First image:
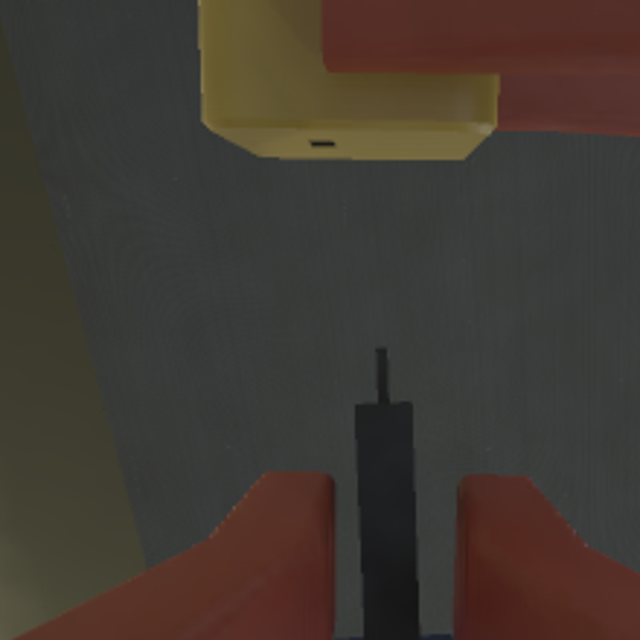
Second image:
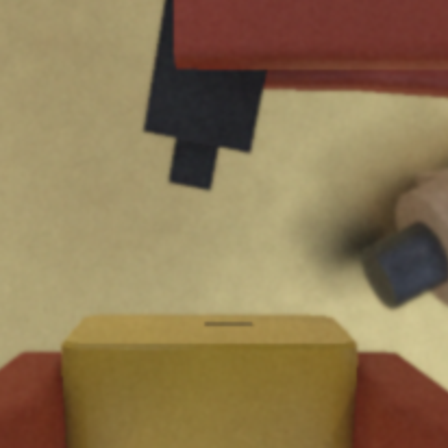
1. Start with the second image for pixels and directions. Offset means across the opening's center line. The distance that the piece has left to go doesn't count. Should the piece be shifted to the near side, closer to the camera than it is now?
No
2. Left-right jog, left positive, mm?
-5.4 mm
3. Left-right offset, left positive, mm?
5.4 mm
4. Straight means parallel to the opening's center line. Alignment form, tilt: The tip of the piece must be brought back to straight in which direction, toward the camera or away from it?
The tip must be brought back 3° toward the camera.
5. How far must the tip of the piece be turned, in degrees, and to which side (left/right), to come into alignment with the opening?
11 degrees, right
